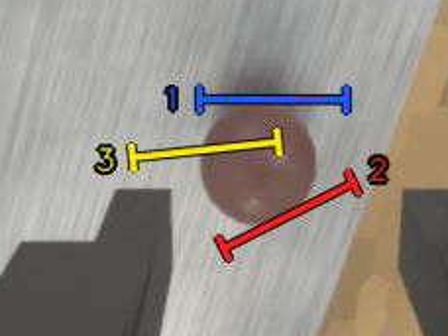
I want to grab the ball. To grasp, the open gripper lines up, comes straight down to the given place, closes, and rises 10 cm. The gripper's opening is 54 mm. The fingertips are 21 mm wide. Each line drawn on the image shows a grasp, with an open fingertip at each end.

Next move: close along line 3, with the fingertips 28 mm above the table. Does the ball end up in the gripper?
No.
